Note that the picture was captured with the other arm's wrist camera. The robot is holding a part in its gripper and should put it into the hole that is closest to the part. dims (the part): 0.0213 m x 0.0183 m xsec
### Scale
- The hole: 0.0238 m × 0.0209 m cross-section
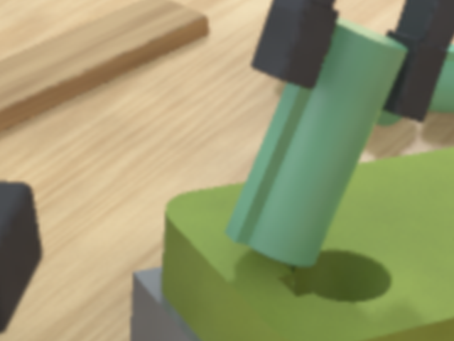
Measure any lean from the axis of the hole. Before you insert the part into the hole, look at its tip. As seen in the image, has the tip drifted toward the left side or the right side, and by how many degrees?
The left side, 16 degrees
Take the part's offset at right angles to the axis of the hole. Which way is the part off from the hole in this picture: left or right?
left
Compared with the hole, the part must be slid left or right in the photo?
Right
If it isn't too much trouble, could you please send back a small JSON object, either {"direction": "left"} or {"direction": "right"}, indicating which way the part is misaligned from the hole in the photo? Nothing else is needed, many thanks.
{"direction": "left"}
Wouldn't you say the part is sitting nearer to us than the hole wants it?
No
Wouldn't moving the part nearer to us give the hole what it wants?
Yes
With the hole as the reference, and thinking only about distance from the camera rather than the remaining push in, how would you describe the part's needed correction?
Closer to the camera
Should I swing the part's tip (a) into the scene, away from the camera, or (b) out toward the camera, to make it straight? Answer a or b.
a
